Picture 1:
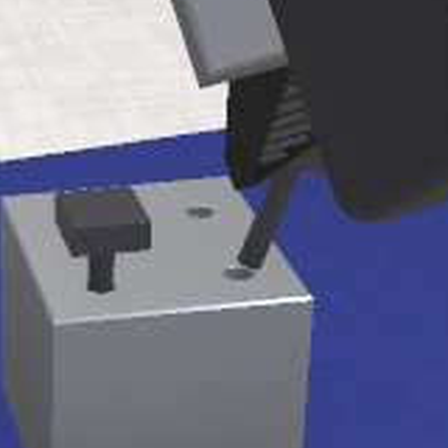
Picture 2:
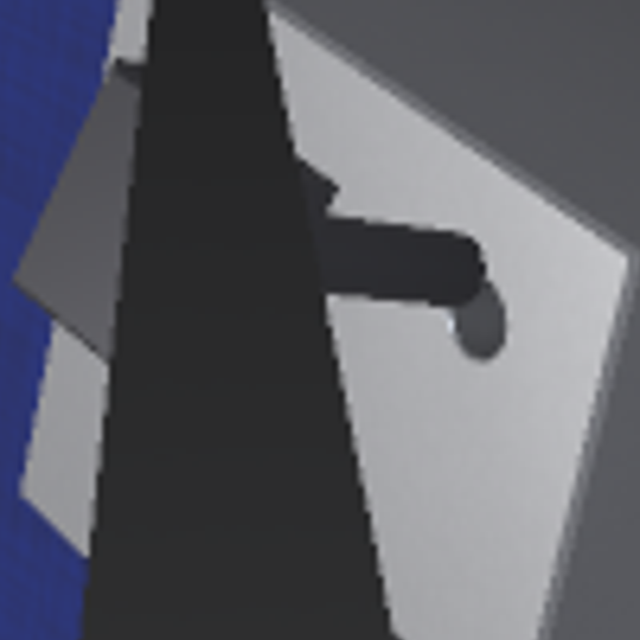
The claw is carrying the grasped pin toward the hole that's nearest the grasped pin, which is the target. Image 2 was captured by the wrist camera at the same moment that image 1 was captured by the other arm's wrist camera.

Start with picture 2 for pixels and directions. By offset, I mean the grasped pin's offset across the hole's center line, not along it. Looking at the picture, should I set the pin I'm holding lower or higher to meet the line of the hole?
lower
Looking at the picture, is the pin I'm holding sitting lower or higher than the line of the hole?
higher
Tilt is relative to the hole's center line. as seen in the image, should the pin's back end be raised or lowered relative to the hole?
it should be lowered.
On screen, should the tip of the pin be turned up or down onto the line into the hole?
up
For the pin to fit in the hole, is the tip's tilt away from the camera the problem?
Yes
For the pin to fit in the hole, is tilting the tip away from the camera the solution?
No
